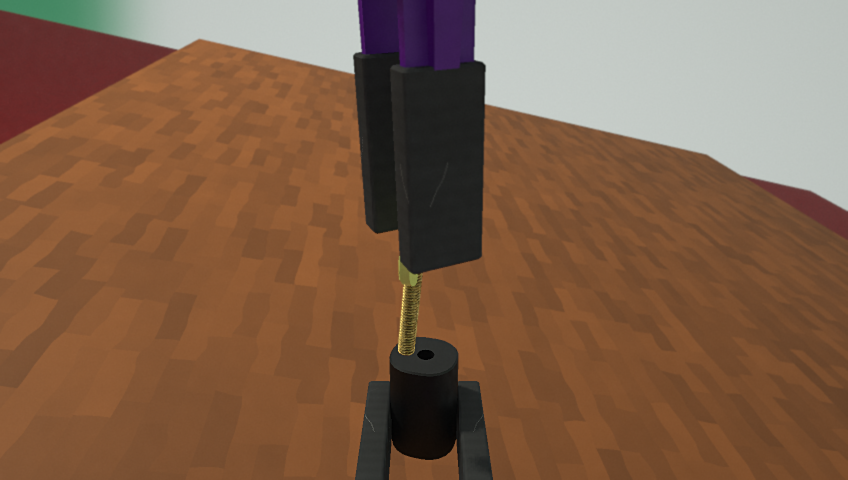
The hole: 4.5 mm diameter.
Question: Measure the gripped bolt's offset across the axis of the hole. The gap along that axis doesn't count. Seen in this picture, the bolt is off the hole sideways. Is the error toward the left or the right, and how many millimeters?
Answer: Toward the left, 5 mm
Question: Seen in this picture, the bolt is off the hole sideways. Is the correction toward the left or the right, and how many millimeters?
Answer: Toward the right, 5 mm
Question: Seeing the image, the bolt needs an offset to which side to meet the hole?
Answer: The right
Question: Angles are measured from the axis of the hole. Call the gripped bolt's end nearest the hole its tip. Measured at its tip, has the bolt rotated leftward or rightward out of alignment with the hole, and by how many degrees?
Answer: Leftward, 5°
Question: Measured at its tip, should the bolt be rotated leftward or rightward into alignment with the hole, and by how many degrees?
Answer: Rightward, 5°
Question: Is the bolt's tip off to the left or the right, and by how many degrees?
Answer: The left, 5°
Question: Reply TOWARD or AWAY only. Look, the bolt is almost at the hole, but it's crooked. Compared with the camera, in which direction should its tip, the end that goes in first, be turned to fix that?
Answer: TOWARD
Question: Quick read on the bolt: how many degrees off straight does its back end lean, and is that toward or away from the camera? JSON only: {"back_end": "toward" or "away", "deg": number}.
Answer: {"back_end": "toward", "deg": 4}
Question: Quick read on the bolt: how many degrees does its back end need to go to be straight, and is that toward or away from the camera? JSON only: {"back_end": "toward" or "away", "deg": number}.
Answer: {"back_end": "away", "deg": 4}
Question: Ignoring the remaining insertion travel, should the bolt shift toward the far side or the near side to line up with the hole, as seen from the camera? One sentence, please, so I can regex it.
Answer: It should shift toward the far side.
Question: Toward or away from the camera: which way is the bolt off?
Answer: Toward the camera
